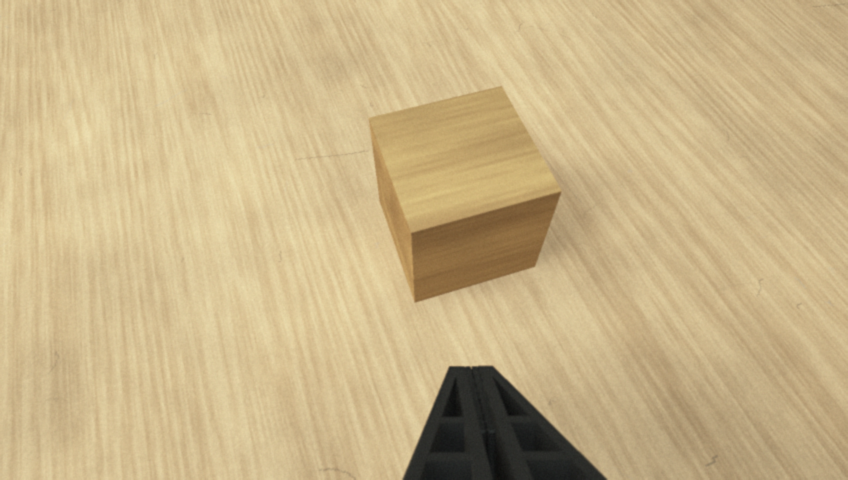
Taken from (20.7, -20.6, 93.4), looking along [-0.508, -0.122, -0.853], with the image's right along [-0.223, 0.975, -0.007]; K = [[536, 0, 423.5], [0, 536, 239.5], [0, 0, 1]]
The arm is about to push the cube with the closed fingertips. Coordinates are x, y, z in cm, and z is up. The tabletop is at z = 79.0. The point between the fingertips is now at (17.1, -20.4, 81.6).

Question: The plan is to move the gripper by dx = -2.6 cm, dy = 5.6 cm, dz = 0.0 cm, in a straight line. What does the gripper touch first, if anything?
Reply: Nothing

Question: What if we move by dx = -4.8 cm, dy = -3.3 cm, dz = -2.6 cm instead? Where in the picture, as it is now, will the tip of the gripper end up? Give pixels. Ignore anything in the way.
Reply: (389, 238)

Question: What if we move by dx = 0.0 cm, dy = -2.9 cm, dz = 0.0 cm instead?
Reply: (347, 358)

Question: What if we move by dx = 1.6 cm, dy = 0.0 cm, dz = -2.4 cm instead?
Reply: (452, 477)
